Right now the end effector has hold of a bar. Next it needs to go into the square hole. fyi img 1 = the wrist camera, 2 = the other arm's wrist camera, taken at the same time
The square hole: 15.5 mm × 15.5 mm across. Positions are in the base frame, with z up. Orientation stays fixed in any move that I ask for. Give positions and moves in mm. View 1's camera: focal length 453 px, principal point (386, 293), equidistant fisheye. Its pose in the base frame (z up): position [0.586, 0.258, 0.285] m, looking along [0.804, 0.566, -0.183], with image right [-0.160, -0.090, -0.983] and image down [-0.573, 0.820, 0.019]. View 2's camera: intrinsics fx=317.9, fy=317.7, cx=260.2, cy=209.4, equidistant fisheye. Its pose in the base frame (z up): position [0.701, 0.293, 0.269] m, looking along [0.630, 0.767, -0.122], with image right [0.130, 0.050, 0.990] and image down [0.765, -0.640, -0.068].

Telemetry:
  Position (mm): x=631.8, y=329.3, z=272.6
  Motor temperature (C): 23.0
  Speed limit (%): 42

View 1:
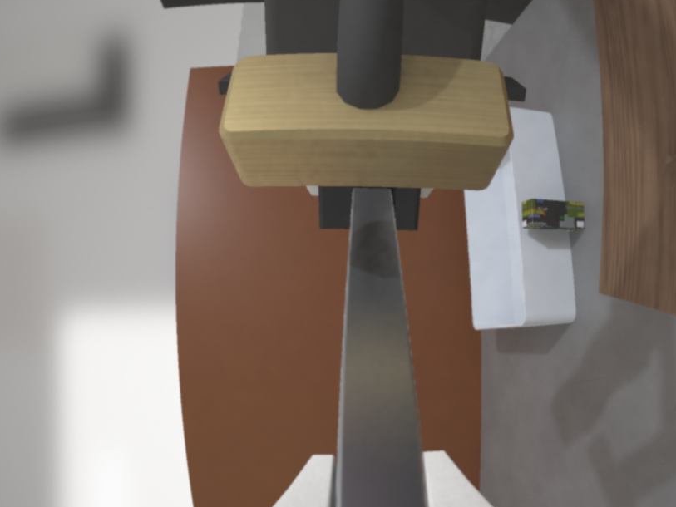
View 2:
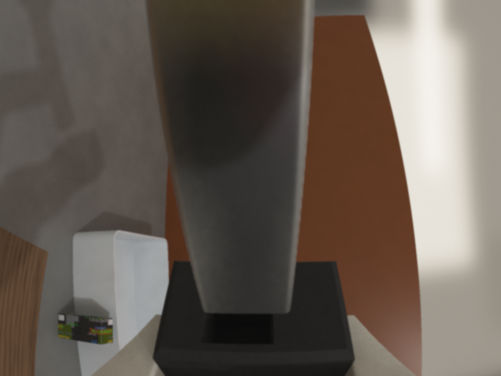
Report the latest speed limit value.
42%
